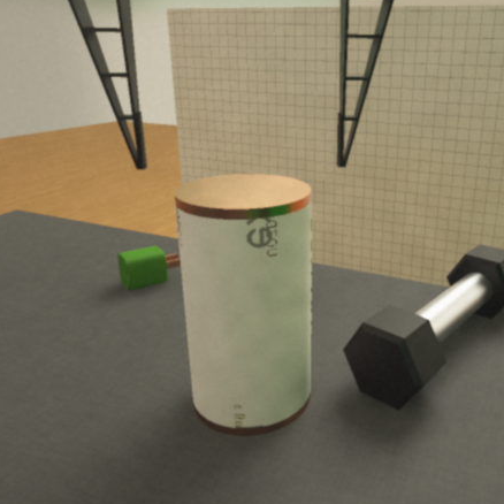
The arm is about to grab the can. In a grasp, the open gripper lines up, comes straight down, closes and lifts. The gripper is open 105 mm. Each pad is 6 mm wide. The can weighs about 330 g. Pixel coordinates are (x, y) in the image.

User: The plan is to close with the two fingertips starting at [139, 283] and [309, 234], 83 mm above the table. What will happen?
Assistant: It's held firmly, and lifts cleanly.
